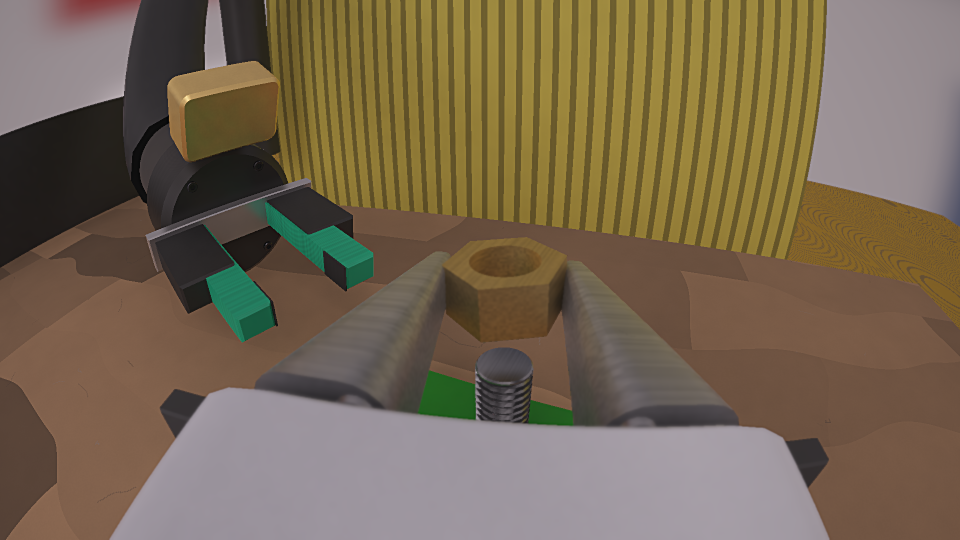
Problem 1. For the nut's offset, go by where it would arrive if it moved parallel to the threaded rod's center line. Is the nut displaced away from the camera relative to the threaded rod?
Yes

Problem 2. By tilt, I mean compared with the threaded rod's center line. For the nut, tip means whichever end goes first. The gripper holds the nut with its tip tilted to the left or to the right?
The tip is tilted to the right.

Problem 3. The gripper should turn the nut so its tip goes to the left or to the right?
So the tip goes to the left.
